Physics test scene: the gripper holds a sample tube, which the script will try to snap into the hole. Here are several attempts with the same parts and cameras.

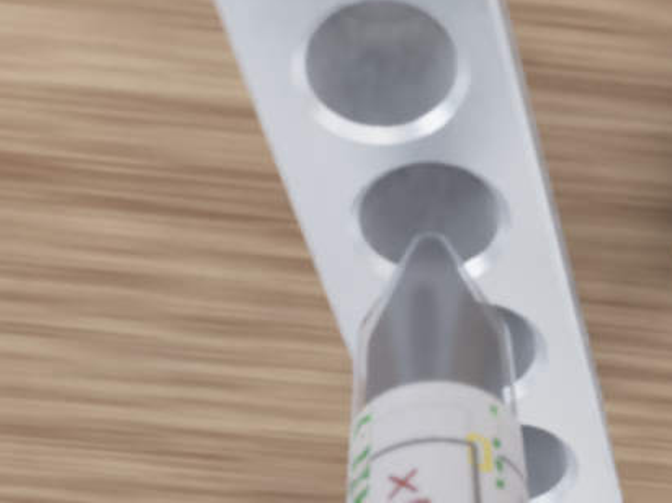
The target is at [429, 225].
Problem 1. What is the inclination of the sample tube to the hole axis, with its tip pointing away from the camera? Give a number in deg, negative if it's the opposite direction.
0
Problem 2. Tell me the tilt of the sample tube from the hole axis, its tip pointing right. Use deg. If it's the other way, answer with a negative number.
0
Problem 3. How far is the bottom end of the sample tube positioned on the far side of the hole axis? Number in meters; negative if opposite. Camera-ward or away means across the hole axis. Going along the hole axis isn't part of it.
0.0000
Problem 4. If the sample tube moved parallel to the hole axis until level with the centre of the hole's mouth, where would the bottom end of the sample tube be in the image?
[429, 225]
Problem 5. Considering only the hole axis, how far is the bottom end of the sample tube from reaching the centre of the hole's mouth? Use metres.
0.0038 m

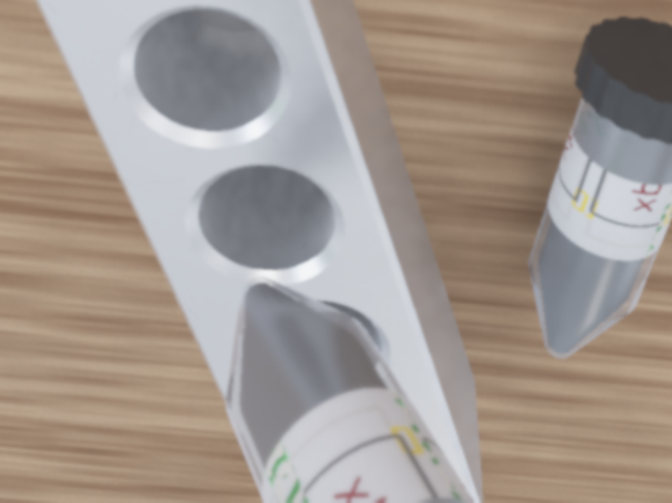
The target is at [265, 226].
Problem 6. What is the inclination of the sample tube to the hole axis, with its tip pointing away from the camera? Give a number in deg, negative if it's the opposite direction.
11
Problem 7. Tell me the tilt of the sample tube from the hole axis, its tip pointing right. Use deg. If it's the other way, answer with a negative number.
-24
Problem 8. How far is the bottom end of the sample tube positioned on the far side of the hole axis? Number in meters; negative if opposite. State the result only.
0.0003
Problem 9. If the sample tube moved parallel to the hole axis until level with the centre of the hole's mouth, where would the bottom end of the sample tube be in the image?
[267, 228]
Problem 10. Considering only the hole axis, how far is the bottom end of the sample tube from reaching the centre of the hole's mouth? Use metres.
0.0125 m

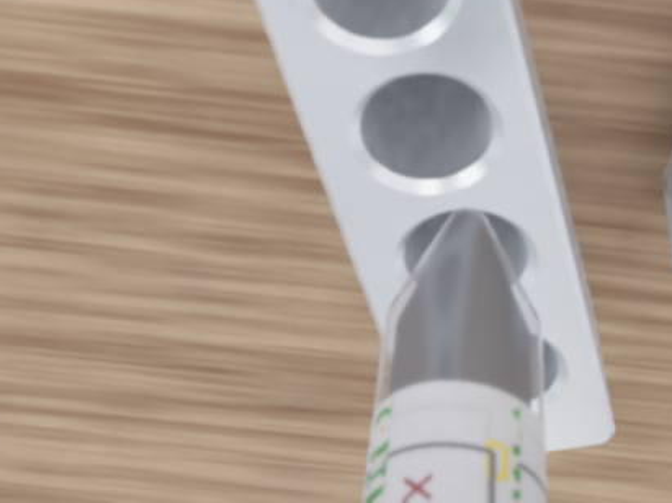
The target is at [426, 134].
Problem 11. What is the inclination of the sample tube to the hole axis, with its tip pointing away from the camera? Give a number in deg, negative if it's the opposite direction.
-5
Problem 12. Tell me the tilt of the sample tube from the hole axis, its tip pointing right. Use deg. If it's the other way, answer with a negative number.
4
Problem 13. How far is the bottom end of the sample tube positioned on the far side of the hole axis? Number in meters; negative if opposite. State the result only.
0.0006
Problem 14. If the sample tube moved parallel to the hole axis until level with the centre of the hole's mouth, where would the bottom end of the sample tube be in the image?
[464, 137]
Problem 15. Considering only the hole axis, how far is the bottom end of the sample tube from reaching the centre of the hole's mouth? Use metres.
0.0178 m

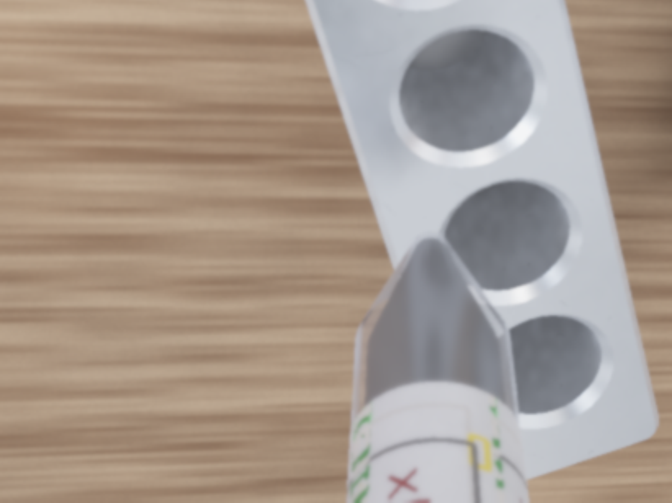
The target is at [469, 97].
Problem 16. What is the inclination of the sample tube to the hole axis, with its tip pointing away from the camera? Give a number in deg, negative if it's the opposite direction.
-3
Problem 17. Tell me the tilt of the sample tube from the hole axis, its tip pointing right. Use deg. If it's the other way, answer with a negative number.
11
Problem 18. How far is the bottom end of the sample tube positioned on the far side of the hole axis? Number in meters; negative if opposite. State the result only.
0.0129
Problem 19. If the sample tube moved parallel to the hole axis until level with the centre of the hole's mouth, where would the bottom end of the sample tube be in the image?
[415, 195]
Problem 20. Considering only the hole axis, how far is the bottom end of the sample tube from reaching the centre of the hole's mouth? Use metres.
0.0123 m

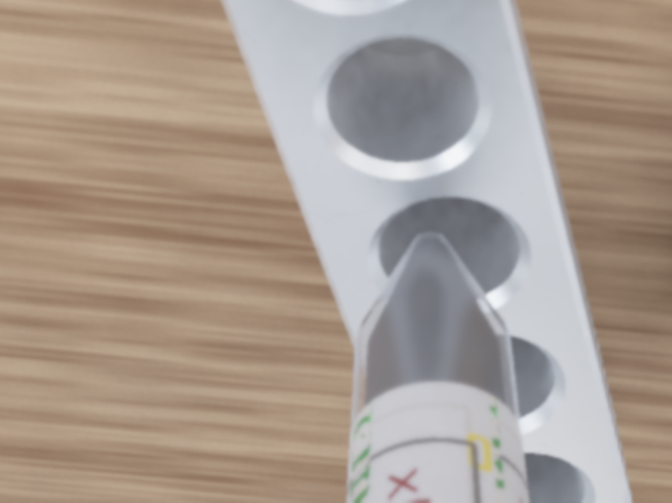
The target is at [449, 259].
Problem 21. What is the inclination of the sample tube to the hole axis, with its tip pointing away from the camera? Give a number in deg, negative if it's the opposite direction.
0
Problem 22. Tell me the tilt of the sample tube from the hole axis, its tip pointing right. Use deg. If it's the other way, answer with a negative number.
0
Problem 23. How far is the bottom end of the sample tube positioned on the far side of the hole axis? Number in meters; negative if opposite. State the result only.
-0.0050
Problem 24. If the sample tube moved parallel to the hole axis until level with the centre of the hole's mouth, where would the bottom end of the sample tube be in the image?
[429, 234]
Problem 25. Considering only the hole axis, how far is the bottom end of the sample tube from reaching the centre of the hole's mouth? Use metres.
0.0021 m

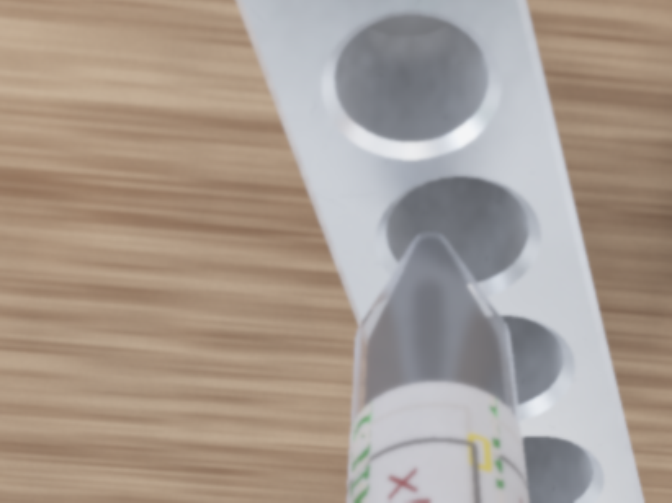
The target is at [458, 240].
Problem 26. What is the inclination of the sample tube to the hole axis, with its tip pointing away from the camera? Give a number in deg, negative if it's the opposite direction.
0
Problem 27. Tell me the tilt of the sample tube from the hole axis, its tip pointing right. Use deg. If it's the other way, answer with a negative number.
1
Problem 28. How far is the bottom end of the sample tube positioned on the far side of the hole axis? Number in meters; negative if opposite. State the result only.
-0.0014
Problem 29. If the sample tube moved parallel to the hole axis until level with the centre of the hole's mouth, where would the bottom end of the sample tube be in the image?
[429, 234]
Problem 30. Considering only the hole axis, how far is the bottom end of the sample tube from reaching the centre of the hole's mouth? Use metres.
0.0020 m

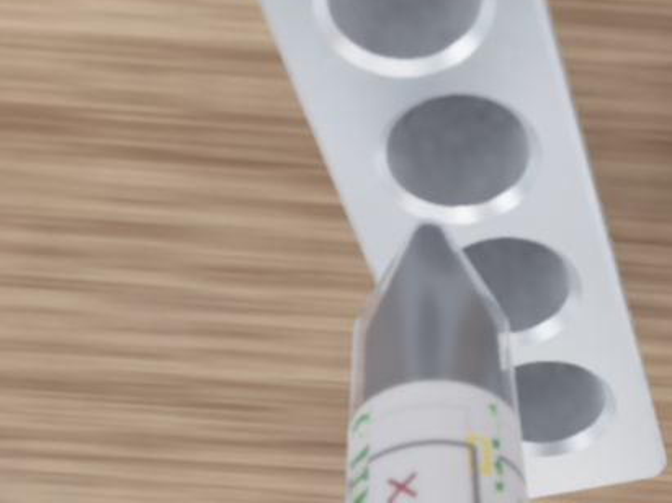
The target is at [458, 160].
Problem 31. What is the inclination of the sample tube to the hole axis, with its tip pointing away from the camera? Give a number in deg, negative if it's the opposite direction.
-2
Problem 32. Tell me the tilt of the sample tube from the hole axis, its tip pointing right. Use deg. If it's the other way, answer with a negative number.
0
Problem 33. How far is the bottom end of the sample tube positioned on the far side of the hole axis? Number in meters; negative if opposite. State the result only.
0.0074
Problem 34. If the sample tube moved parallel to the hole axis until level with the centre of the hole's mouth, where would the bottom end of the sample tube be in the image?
[427, 200]
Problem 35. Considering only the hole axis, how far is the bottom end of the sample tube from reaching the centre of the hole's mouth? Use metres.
0.0059 m
